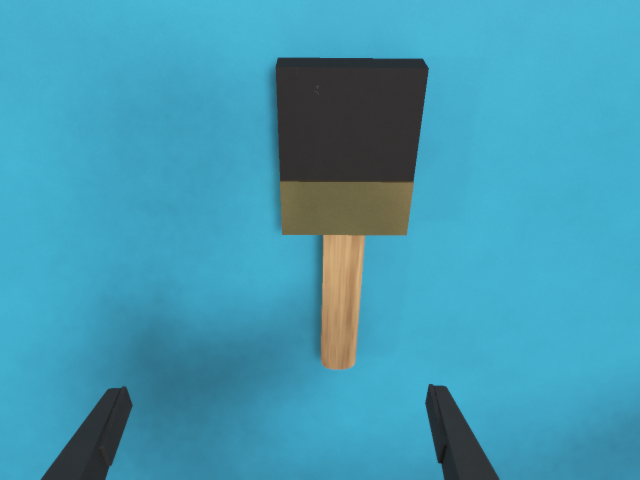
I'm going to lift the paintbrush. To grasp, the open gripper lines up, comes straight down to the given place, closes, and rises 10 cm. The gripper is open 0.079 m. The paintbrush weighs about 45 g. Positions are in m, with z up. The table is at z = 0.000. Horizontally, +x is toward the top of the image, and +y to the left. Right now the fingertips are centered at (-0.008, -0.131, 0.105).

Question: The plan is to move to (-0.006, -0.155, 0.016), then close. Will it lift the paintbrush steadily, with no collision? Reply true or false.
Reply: false

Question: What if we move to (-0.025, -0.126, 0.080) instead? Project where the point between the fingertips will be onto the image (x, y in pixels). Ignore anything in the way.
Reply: (270, 364)

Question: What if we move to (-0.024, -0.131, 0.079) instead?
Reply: (285, 360)
